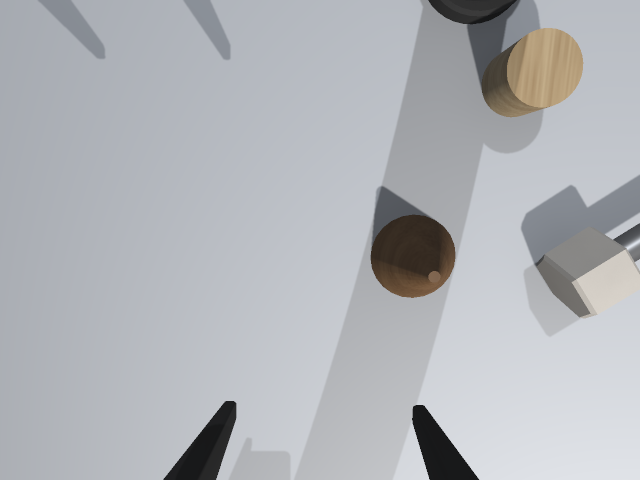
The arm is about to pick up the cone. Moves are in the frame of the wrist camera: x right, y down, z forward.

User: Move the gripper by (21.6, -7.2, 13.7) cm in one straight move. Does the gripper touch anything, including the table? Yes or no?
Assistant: No

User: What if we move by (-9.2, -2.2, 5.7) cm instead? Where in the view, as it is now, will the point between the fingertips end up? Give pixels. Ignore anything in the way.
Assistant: (159, 329)
